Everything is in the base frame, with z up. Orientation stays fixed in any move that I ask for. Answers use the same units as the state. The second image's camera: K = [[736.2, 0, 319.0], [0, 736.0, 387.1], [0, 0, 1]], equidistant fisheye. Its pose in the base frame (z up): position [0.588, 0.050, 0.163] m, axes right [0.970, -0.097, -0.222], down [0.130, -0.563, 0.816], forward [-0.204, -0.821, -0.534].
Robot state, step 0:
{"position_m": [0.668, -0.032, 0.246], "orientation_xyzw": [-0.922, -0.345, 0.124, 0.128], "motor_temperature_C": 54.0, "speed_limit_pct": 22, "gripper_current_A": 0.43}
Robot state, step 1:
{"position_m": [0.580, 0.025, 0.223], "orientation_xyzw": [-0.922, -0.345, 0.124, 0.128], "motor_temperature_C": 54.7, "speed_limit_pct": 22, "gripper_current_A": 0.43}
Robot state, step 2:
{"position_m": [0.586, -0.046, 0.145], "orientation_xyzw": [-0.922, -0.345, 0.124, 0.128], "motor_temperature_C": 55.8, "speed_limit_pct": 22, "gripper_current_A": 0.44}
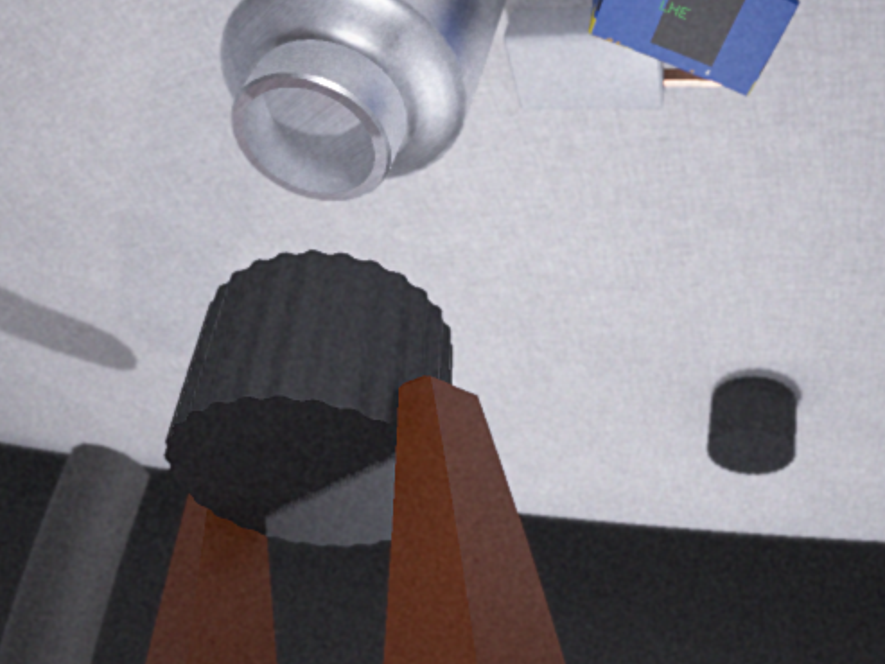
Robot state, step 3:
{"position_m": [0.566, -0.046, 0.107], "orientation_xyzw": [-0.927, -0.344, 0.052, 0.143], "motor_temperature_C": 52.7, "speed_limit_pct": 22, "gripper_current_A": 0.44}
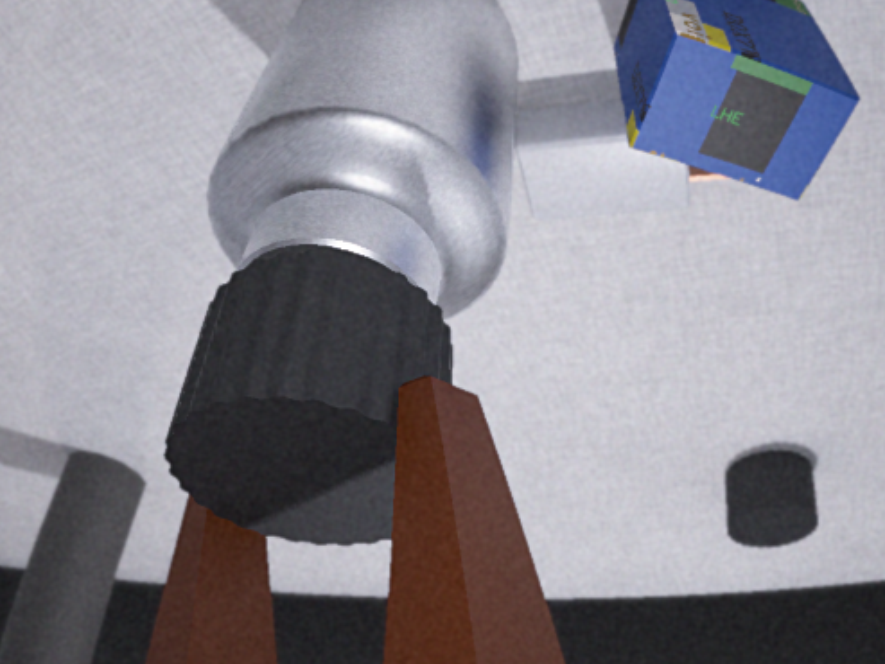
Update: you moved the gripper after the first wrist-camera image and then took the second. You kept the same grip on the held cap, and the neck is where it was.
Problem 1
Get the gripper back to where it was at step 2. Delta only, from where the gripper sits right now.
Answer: [0.020, 0.000, 0.038]
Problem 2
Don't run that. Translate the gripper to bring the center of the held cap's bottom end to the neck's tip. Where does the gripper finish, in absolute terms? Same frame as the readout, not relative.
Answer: [0.565, -0.046, 0.101]
